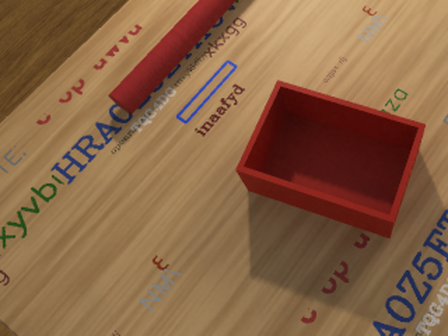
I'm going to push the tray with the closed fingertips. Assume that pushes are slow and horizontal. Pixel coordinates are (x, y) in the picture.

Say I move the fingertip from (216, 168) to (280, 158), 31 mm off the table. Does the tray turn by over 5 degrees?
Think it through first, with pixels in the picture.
In the picture, it goes mostly right.
The center of mass is at (333, 161). Projected to the push's height, it's at (332, 152).
The push's line passes through the center of mass.
Pushing right, through the center of mass, slides it with almost no turn.
Answer: No.
